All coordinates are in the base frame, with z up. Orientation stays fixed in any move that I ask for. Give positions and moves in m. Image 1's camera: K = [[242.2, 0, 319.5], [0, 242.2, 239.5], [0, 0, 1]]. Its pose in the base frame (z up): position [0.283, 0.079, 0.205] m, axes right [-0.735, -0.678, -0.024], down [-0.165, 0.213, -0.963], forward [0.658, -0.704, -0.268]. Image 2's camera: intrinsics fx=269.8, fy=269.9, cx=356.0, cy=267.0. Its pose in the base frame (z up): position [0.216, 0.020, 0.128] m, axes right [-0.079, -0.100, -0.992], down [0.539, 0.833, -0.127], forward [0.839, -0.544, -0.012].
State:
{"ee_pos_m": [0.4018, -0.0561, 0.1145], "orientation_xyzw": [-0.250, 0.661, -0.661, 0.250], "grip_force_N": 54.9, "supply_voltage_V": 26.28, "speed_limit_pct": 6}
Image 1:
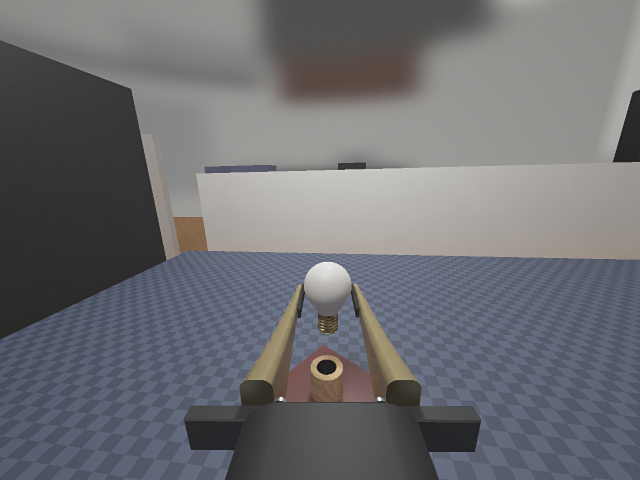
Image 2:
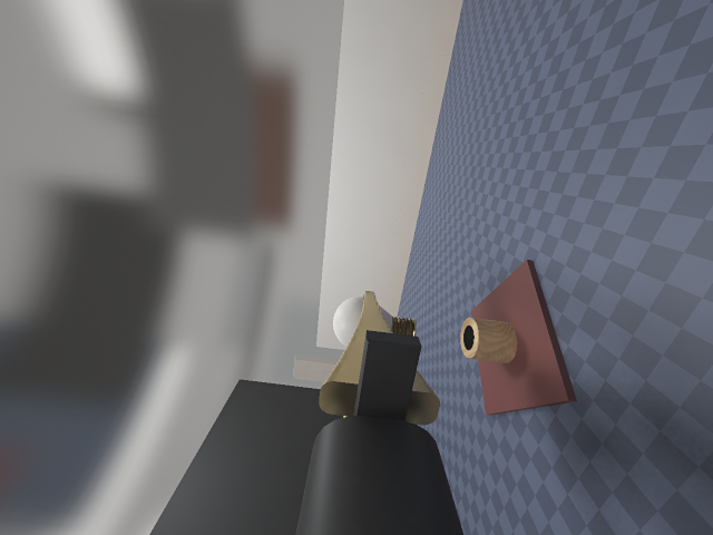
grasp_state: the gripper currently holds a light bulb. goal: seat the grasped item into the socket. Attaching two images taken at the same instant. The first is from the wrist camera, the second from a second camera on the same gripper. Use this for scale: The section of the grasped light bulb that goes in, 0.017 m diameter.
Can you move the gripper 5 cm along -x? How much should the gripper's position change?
[-0.0500, 0.0000, 0.0000]
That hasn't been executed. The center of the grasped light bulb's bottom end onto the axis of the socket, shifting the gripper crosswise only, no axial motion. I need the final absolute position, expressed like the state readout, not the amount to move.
[0.4055, -0.0575, 0.1145]
